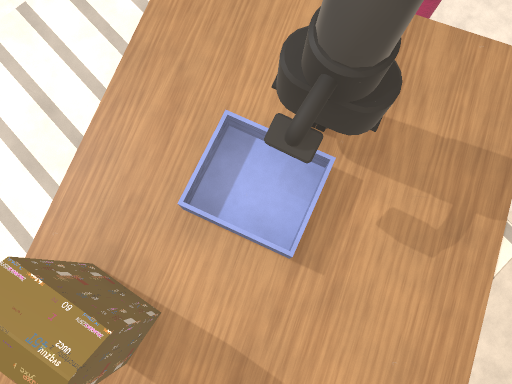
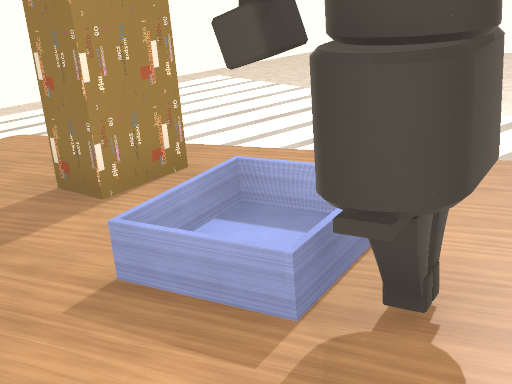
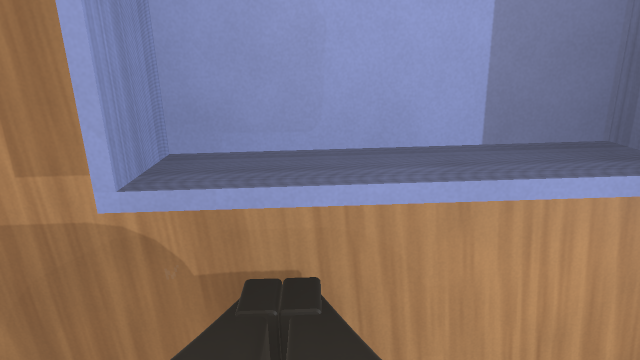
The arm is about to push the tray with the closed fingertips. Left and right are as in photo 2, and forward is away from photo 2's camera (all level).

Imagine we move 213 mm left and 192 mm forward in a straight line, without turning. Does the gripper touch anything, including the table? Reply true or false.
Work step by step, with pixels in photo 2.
Path of the gripper's tip: (411, 298) to (54, 190)
Height above the table: 4 mm to 4 mm
After 31 mm, a finger hits the tray at (338, 240).
Answer: true
